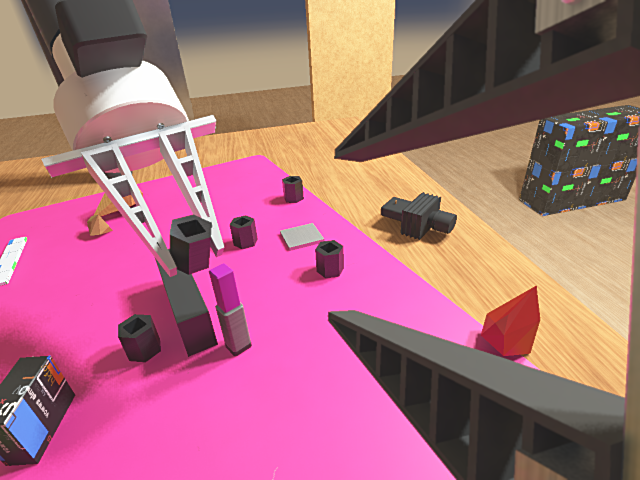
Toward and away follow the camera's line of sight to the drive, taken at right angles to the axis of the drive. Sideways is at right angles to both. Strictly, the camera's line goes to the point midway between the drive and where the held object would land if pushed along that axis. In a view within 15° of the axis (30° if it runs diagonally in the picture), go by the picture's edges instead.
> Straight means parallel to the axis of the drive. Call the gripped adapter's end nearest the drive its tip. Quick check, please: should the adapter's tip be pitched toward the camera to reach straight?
Yes
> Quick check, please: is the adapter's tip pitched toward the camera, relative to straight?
No
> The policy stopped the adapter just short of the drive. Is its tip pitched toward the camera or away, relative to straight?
Its tip is pitched away from the camera.
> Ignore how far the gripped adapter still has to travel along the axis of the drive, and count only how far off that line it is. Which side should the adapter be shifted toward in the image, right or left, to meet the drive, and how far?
Right, 17 mm
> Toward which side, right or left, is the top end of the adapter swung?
right
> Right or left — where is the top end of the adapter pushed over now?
It is pushed over to the right.
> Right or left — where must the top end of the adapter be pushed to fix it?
It must be pushed to the left.
